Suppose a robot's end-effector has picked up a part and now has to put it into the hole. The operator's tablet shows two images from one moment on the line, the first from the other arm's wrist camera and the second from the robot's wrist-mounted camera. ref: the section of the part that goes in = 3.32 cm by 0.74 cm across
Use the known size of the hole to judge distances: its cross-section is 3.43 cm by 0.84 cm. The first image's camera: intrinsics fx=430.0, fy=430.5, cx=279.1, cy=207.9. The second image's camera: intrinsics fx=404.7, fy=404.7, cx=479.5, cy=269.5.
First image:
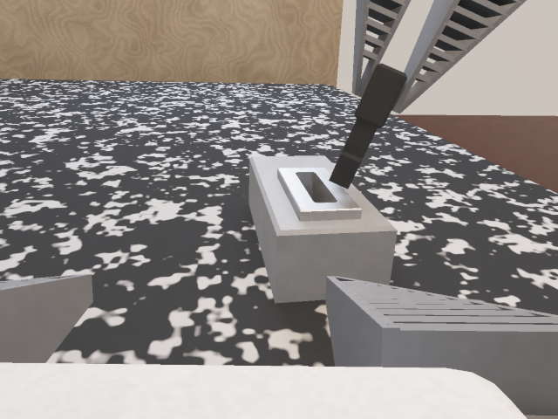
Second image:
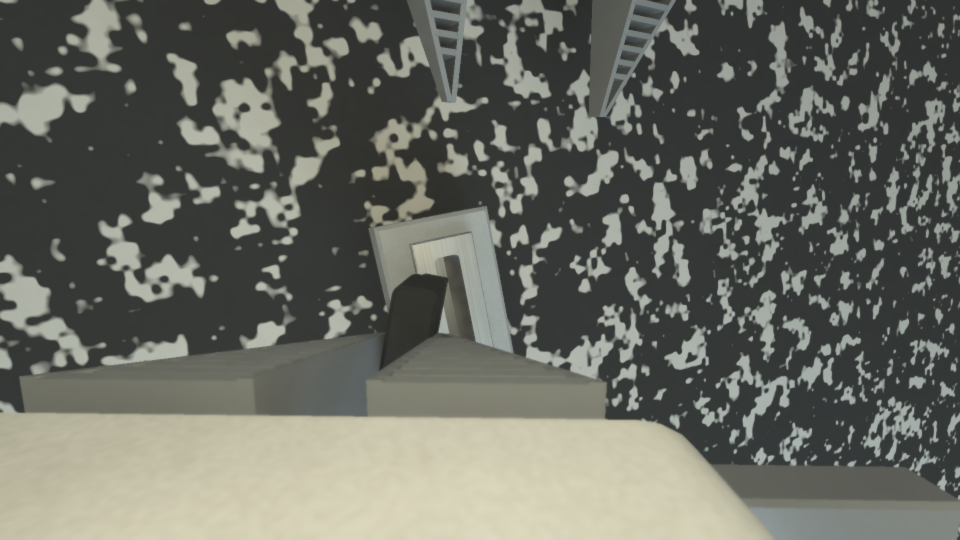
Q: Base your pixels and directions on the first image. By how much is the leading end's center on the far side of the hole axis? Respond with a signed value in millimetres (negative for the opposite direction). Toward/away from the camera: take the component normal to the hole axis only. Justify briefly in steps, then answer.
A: The first image: leading end at [341, 176], hole at [314, 185]
The second image: leading end at [428, 320], hole at [456, 306]
Let g be the gap along the axis, d the offset away from the first image's camera, and s the offset to the right in the first image
s ≈ 9.6 mm
In the first image it looks 4.1 mm out along the axis: 0.95 g + 0.33 d - 0.01 s = 4.1
In the second image it looks 8.6 mm across the axis (down is positive): 0.87 d + 0.49 s = 8.6
Solving: g = 2.9 mm, d = 4.5 mm
Answer: +4.5

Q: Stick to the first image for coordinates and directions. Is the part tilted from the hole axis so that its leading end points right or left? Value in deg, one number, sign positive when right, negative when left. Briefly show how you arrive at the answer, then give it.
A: Leading end at [341, 176]
30 mm back along its center line: [376, 100]
If it were straight, that would be at [348, 95]
The difference has a component of 29.1 px right
At about 2.87 px/mm, that's 29.1 / 2.87 = 10.1 mm
Its rear end leans asin(10.1 / 30) = 20° that way, so its leading end points left
Answer: -20

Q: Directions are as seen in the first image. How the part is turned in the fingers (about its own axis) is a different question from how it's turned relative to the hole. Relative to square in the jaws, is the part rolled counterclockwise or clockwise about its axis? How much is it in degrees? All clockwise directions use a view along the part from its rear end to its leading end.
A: clockwise, 11°

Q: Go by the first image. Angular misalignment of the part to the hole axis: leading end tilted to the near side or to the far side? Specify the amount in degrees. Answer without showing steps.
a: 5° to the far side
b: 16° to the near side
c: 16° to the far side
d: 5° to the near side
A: d

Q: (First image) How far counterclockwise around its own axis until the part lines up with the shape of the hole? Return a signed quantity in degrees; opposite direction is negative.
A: +22

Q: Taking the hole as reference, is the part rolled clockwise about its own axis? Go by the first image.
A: yes

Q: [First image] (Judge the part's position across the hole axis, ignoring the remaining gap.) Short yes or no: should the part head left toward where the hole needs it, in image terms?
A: Yes

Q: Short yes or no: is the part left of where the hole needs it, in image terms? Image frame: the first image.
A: No
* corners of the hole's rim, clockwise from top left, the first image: [294, 172], [314, 171], [338, 202], [314, 203]
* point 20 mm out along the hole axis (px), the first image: [318, 132]
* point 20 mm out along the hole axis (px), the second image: [475, 318]
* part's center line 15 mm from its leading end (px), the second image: [421, 334]
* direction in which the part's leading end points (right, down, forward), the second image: [0.02, -0.14, 0.99]
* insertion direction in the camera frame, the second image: [-0.33, -0.09, 0.94]
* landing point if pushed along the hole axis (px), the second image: [427, 318]
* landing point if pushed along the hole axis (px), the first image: [340, 183]
